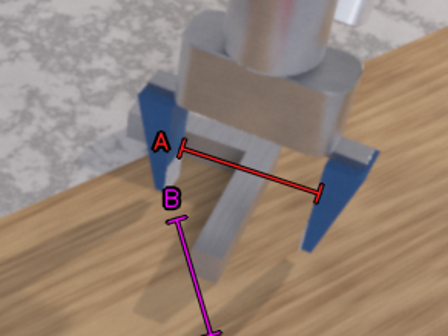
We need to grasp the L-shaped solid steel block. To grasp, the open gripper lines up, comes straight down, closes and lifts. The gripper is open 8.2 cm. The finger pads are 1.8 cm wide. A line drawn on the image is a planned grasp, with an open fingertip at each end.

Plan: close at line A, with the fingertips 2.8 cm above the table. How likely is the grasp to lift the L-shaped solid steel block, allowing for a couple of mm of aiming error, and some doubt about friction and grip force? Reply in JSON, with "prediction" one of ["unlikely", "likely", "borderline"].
{"prediction": "unlikely"}
